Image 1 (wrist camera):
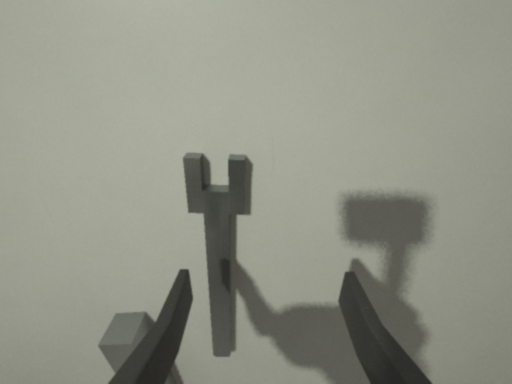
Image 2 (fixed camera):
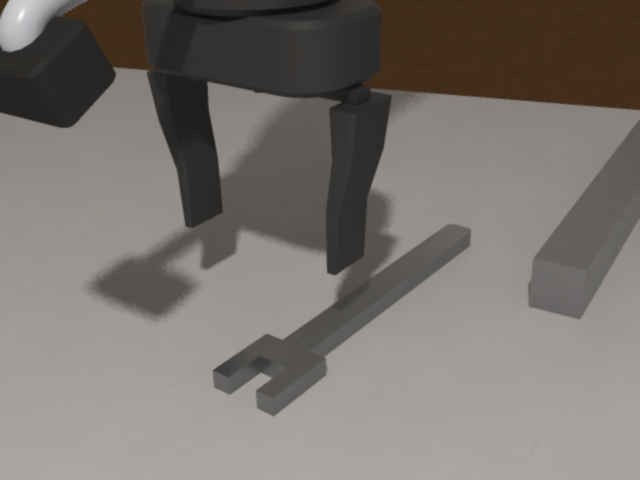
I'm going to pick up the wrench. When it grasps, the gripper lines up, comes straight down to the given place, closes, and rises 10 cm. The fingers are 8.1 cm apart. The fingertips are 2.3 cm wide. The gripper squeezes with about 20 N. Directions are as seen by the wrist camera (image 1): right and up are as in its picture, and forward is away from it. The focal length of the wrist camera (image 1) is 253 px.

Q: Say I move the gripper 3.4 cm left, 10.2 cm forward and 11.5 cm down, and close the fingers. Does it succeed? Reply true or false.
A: false
